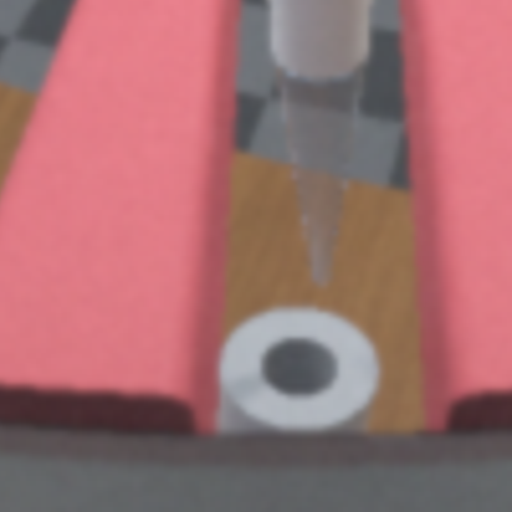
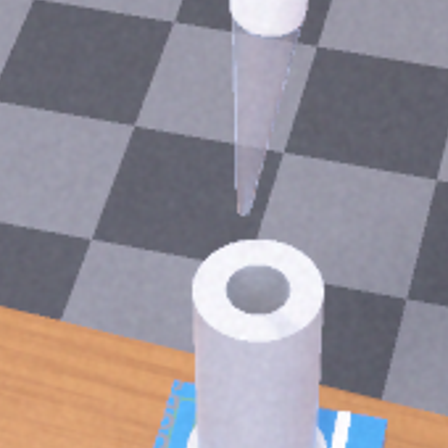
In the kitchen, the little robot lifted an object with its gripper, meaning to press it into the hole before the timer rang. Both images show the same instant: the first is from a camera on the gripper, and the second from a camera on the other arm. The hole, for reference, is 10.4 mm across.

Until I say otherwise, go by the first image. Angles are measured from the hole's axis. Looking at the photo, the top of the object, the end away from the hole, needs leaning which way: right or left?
right

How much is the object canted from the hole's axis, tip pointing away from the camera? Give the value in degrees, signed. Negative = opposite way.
5

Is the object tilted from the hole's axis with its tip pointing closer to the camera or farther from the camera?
Farther

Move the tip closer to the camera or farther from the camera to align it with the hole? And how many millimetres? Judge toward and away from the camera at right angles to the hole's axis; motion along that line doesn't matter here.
Closer, 2.5 mm

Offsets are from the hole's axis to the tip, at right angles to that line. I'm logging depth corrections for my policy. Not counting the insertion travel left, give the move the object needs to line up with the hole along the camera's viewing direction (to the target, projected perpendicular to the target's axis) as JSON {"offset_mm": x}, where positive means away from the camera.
{"offset_mm": -2.5}

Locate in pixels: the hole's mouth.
(299, 367)

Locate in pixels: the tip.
(321, 280)

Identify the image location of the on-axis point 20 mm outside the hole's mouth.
(309, 280)

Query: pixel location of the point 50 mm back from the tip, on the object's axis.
(320, 19)

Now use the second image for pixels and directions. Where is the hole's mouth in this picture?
(258, 289)

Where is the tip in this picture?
(243, 210)

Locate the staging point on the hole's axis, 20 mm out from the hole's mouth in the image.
(258, 206)

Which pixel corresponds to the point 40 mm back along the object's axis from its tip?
(264, 37)

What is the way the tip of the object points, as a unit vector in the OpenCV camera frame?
[-0.05, 0.58, 0.82]

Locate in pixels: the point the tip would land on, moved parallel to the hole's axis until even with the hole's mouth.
(243, 281)

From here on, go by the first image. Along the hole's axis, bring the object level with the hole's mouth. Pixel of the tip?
(312, 354)

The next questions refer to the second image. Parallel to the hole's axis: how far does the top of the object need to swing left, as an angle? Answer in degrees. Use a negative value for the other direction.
4

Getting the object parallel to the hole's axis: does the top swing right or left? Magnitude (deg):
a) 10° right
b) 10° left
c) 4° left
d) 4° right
c
